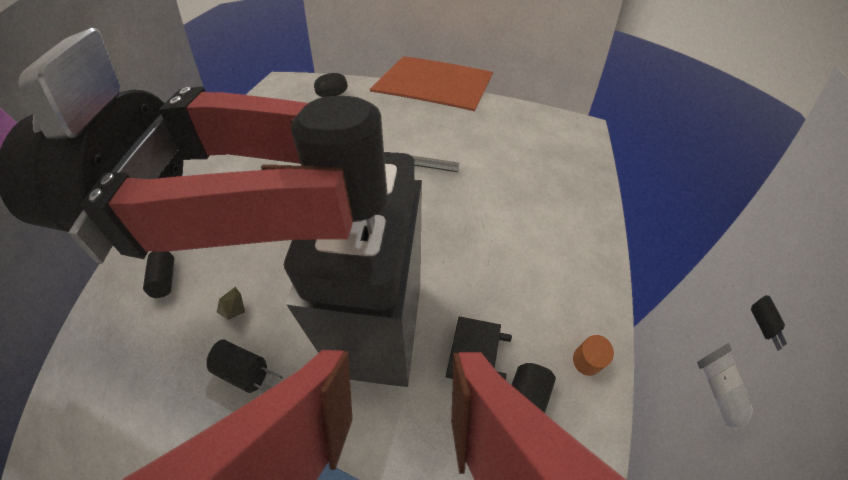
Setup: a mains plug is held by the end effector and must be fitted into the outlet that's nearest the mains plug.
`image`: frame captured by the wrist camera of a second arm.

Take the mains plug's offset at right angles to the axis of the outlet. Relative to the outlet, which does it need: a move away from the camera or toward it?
toward

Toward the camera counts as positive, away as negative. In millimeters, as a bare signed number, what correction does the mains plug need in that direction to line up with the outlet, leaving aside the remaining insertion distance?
2

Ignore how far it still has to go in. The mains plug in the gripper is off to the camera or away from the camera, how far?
Away from the camera, 2 mm.

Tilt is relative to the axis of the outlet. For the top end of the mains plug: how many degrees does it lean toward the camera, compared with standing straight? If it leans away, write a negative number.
+3°

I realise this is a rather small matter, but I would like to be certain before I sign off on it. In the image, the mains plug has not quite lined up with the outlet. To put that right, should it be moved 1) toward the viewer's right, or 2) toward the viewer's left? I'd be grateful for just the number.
2

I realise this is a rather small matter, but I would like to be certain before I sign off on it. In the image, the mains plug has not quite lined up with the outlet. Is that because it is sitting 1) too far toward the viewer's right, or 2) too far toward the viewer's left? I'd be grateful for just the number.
1
